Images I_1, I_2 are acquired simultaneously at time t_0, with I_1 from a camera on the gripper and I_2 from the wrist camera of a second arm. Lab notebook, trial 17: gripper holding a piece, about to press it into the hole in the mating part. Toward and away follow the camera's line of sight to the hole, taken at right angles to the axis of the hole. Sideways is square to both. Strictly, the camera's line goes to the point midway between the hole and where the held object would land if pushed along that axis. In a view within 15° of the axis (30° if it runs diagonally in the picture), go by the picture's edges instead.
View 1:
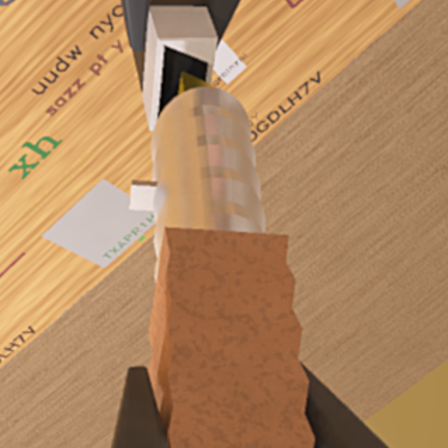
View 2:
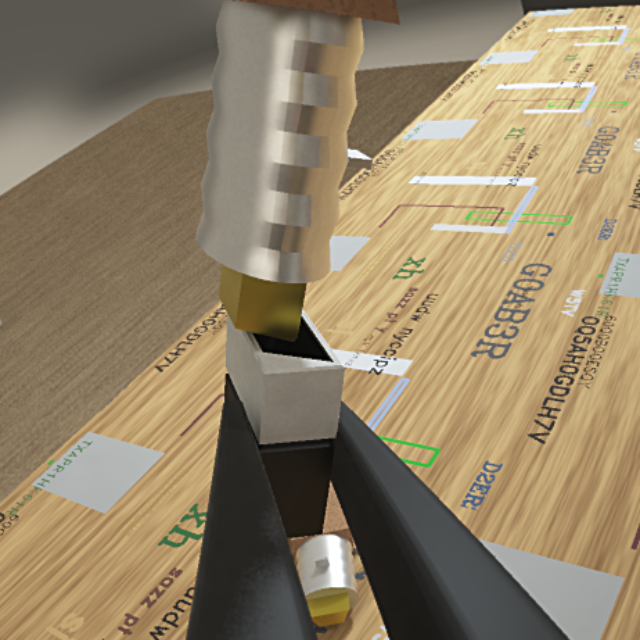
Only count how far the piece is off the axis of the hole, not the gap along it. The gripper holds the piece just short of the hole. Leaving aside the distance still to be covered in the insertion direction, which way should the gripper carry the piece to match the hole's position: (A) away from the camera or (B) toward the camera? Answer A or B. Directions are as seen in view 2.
B
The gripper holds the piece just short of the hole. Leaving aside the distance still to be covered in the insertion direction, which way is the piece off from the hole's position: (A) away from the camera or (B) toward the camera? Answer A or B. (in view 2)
A
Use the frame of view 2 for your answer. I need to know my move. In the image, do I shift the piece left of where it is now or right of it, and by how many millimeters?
Right of it, 5 mm
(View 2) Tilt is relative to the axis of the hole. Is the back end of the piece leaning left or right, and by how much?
Right, 5.9°
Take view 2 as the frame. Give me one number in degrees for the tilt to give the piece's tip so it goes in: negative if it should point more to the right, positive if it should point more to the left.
-5.9°
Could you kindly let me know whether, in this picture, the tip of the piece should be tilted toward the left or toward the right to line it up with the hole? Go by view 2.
The tip should be tilted toward the right.
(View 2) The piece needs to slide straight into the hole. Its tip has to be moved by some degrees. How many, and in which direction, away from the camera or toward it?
2.2 degrees, away from the camera.
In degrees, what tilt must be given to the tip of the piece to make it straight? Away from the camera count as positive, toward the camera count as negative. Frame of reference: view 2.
+2.2°
